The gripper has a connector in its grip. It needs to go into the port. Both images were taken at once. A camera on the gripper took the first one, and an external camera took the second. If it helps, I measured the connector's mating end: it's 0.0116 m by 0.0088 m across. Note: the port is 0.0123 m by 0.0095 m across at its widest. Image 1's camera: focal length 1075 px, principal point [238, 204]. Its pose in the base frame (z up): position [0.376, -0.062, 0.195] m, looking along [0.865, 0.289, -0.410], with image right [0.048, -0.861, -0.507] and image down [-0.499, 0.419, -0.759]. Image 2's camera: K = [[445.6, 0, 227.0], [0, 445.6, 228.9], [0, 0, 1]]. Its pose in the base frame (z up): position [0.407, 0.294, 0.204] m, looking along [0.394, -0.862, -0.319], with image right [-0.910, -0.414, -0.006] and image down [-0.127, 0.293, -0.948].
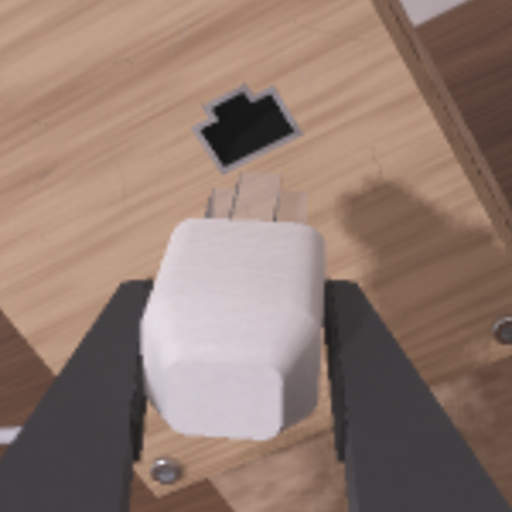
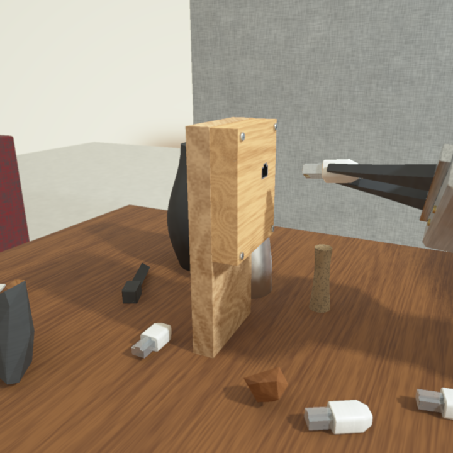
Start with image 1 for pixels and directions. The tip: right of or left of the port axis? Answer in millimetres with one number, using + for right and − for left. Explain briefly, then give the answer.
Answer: Tip at [259, 212], port at [247, 131]
Gap along the axis ≈ 29.6 mm
Pushed straight in, it lands at [266, 110]
Its miss has a component of 17.4 px right
Scale that way ≈ 6.76 px/mm
Offset = 17.4 / 6.76 = 2.6 mm
So: +2.6

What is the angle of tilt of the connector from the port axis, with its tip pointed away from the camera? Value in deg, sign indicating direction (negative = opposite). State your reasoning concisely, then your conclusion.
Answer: If it were straight, the connector would be seen about 30° from end-on
It's seen about 26° from end-on
Its rear end leans 30 - 26 = 4° closer to the camera, so its tip points farther from the camera
So: +4

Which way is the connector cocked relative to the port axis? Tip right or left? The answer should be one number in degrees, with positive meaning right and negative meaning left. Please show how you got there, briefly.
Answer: Tip at [259, 212]
30 mm back along its center line: [234, 345]
If it were straight, that would be at [250, 365]
The difference has a component of 18.1 px left
At about 10.14 px/mm, that's 18.1 / 10.14 = 1.8 mm
Its rear end leans asin(1.8 / 30) = 3° that way, so its tip points right
So: +3

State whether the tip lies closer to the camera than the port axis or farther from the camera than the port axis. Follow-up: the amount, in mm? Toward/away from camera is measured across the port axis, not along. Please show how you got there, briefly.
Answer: Image 1: tip at [259, 212], port at [247, 131]
Image 2: tip at [304, 172], port at [264, 171]
Let g be the gap along the axis, d the offset away from image 1's camera, and s the offset to the right in image 1
s ≈ 2.6 mm
In image 1 it looks 9.8 mm out along the axis: 0.44 g + 0.9 d - 0.02 s = 9.8
In image 2 it looks 29.2 mm out along the axis: 0.94 g - 0.12 d + 0.31 s = 29.2
Solving: g = 29.7 mm, d = -3.6 mm
So: Closer, 3.6 mm

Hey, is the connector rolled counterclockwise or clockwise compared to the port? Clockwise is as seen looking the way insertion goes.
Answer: Clockwise

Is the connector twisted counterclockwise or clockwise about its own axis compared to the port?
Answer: Clockwise

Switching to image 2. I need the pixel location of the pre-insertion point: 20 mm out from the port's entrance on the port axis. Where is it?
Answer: [290, 174]

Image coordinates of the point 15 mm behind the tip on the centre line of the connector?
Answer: [324, 171]

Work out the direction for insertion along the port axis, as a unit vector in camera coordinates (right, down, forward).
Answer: [-0.91, -0.13, 0.39]

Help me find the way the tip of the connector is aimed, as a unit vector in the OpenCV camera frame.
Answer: [-0.90, -0.04, 0.43]

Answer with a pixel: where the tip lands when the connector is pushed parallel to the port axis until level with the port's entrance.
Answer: [266, 169]
